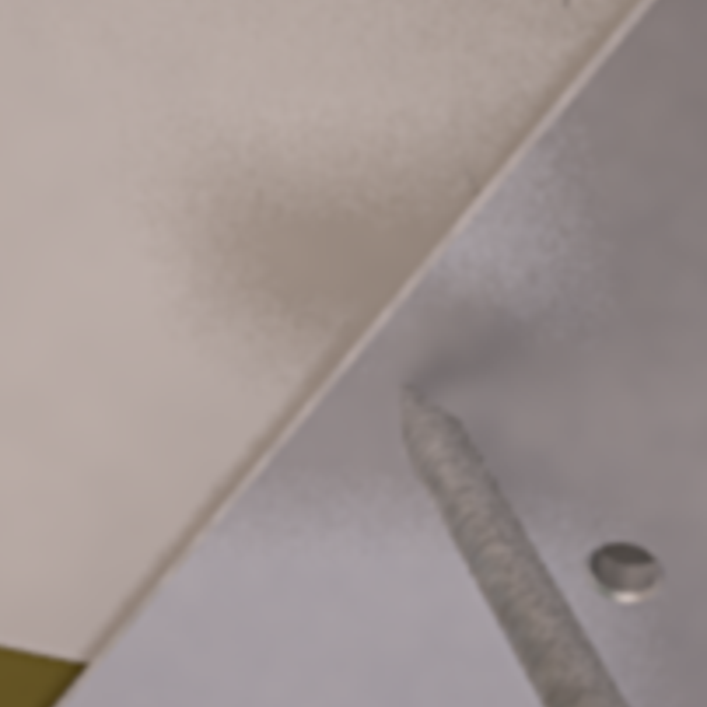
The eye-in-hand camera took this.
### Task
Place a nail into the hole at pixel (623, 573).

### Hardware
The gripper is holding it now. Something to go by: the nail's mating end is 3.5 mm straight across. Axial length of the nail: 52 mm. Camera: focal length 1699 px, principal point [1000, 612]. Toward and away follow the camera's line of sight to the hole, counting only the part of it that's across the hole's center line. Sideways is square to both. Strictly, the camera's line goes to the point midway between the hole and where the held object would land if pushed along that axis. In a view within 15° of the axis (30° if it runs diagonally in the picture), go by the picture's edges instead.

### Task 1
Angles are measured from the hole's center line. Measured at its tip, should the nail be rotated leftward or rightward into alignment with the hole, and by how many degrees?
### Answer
Rightward, 28.6°
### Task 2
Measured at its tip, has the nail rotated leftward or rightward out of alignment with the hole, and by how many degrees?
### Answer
Leftward, 28.6°
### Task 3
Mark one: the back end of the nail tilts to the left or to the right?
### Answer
right
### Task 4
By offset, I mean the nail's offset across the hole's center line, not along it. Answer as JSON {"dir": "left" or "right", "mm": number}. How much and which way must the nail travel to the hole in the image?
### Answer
{"dir": "right", "mm": 15}
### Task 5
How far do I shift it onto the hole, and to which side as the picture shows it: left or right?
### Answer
15 mm to the right
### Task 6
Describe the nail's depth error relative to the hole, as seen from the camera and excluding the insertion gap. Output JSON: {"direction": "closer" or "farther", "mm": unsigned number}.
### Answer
{"direction": "closer", "mm": 9}
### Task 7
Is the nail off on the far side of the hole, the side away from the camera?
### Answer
No
